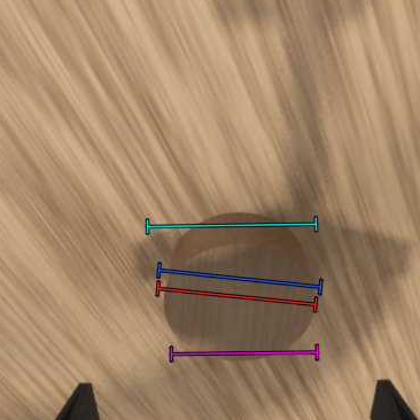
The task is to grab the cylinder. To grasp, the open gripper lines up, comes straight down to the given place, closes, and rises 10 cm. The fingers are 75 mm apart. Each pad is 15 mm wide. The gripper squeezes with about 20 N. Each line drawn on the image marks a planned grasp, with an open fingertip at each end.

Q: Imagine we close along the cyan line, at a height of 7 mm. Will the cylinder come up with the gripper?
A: No
